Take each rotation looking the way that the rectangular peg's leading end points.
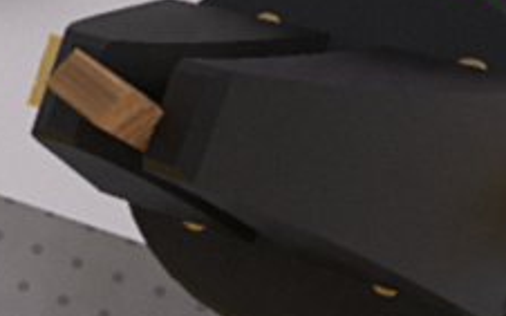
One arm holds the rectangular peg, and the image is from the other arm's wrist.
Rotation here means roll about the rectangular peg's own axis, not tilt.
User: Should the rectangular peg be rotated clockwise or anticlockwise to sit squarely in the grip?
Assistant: Clockwise
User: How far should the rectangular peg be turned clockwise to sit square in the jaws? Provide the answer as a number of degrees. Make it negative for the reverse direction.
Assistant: 22
